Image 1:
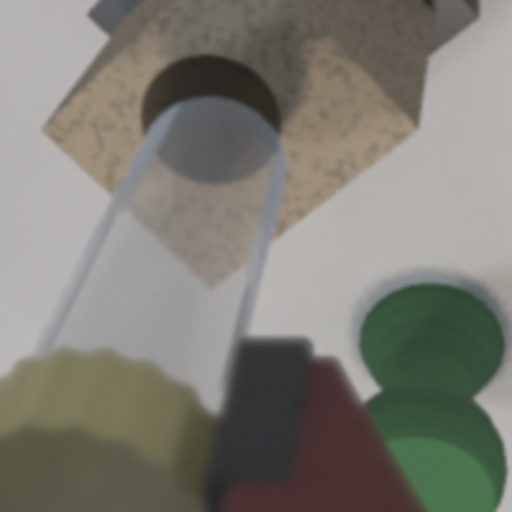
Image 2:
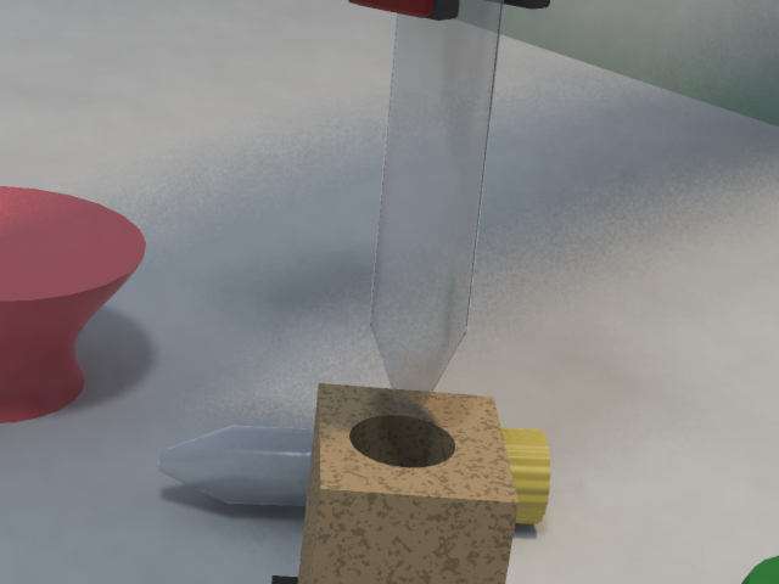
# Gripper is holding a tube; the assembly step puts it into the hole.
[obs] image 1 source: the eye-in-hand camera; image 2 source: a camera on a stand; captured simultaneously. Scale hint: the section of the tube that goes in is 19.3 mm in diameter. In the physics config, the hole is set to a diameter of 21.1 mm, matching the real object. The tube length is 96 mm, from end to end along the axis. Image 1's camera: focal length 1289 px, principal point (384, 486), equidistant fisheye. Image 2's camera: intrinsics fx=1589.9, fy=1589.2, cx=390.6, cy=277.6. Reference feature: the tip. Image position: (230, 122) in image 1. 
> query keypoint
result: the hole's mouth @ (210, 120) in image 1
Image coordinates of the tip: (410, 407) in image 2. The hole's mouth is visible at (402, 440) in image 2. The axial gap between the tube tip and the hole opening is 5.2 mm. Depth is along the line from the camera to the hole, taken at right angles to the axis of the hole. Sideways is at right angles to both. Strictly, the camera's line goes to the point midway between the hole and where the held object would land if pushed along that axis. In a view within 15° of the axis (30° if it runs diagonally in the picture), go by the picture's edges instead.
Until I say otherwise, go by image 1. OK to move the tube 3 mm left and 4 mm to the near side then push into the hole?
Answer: Not yet. That move goes the wrong way. Swing the tube's rear end 5° to the far side, pivoting on its tip. Move the tube 3 mm left and 4 mm to the far side. Then push it straight in.
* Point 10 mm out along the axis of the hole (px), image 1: (196, 149)
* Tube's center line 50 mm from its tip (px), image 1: (168, 281)
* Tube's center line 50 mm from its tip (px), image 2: (434, 163)
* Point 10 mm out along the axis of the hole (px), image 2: (408, 395)
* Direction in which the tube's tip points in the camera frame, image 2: [-0.09, 0.95, 0.31]
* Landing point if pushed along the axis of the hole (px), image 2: (407, 430)
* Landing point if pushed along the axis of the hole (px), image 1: (237, 108)
